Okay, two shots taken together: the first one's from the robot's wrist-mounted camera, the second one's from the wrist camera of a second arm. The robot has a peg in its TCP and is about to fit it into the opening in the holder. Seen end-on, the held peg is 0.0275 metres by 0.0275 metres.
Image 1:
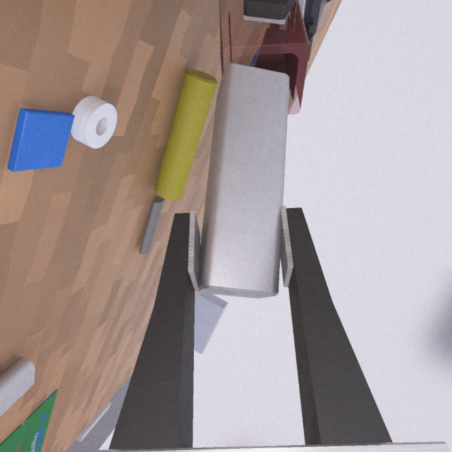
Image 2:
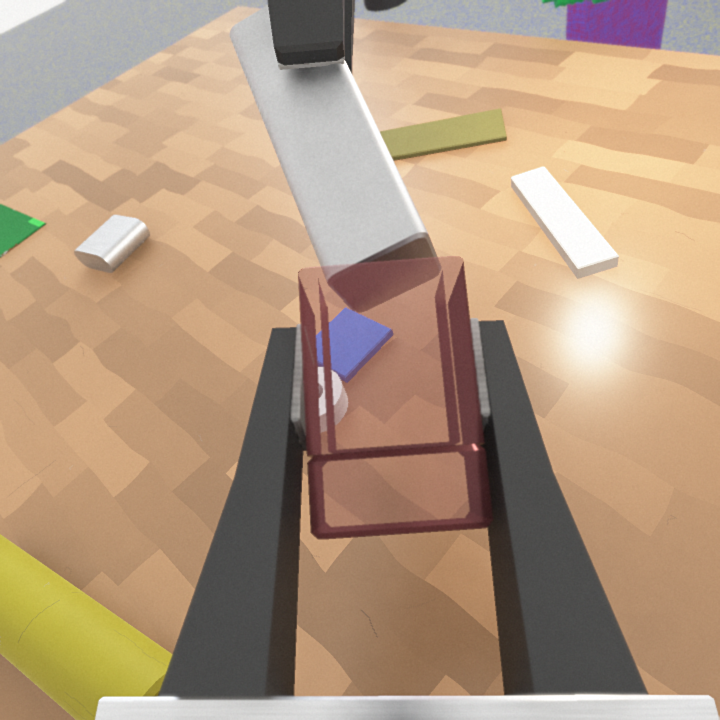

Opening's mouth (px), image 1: [263, 84]
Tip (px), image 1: [251, 87]
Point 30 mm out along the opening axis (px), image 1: [269, 131]
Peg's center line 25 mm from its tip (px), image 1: [247, 138]
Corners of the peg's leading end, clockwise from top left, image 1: [227, 61], [289, 74], [270, 108], [218, 98]
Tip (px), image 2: [388, 278]
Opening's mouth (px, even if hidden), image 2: [380, 288]
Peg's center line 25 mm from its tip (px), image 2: [355, 202]
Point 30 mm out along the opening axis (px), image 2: [371, 179]
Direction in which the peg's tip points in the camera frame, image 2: [0.35, 0.88, -0.33]
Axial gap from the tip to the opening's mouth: 4.7 mm
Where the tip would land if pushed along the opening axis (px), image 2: [390, 295]
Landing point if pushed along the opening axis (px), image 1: [250, 80]
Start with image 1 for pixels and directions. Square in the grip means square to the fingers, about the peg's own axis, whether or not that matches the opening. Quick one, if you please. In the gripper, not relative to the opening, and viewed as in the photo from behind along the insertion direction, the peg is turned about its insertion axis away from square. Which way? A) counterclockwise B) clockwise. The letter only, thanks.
B
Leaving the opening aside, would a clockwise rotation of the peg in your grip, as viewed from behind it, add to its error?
Yes
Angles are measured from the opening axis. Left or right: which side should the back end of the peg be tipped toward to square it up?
Right
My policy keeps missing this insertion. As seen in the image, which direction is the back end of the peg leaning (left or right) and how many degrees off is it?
Left, 9 degrees
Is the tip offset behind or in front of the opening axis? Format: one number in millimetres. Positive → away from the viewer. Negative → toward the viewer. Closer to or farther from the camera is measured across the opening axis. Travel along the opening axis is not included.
-3.1
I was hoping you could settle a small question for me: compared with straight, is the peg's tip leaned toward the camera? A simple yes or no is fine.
Yes
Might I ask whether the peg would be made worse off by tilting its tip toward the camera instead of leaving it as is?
Yes
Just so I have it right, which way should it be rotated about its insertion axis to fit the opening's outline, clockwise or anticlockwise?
Anticlockwise
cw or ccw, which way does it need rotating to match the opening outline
ccw
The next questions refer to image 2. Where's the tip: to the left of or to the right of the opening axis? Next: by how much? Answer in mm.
Right, 2.3 mm
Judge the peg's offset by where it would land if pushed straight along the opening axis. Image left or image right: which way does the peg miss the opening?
Image right
